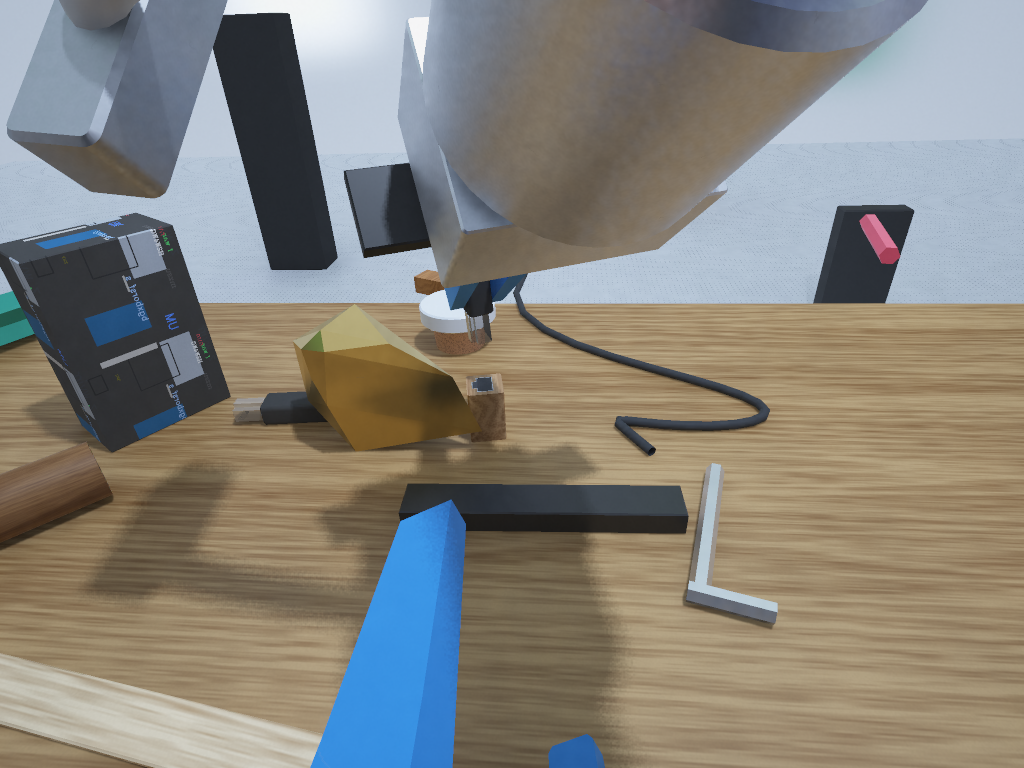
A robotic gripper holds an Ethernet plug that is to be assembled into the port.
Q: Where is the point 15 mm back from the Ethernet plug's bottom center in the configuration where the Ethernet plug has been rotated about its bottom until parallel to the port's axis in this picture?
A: (479,308)
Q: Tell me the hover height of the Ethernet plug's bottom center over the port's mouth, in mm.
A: 20.8
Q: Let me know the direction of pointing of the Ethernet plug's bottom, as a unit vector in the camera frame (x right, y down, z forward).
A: [0.10, 0.84, 0.54]
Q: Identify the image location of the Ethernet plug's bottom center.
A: (481,338)
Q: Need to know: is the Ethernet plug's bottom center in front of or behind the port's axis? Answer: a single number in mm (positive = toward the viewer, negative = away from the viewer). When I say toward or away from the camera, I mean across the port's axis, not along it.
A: -7.3
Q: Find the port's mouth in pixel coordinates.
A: (484,384)
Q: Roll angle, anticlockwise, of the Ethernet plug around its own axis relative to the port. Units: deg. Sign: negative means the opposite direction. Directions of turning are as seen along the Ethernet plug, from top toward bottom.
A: 14
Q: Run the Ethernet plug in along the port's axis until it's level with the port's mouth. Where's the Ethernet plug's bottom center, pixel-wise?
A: (484,376)
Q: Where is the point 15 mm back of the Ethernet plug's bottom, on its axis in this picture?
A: (477,309)
